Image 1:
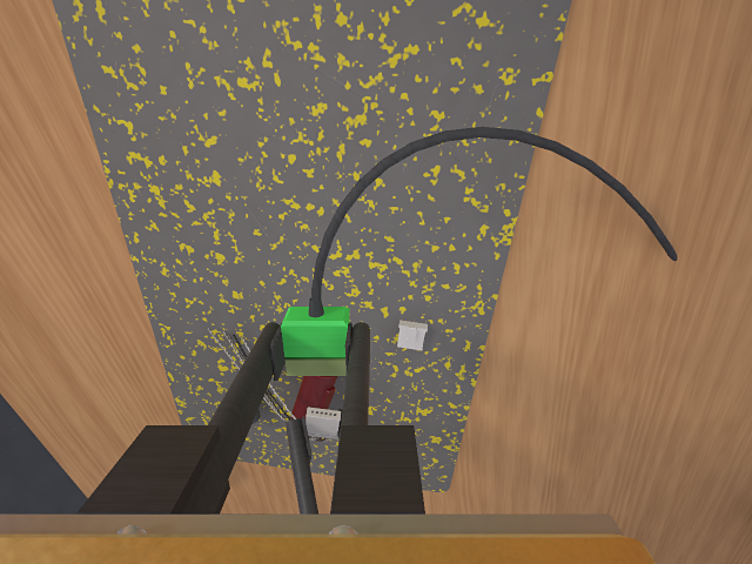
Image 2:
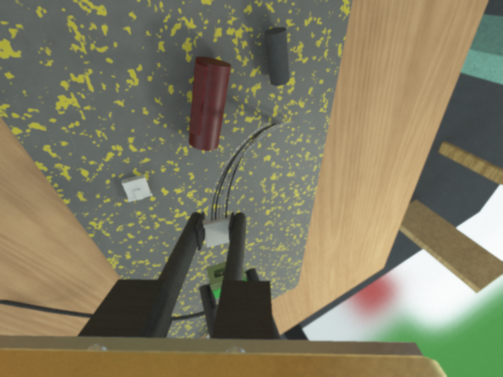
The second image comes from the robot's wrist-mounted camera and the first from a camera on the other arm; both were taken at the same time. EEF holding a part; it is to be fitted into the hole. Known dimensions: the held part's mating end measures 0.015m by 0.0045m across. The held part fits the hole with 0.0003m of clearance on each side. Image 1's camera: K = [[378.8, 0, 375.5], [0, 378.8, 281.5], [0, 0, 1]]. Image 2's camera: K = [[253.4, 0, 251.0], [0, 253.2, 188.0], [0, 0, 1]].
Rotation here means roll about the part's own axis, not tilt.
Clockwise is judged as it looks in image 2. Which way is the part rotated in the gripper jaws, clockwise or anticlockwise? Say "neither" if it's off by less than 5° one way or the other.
Anticlockwise
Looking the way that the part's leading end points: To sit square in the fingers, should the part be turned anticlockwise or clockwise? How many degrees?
21° clockwise
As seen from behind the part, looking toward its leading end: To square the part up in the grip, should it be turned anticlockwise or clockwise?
Clockwise
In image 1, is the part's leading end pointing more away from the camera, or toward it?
Toward
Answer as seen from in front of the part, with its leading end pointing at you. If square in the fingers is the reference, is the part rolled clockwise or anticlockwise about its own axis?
Clockwise
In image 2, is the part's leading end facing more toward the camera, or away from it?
Away
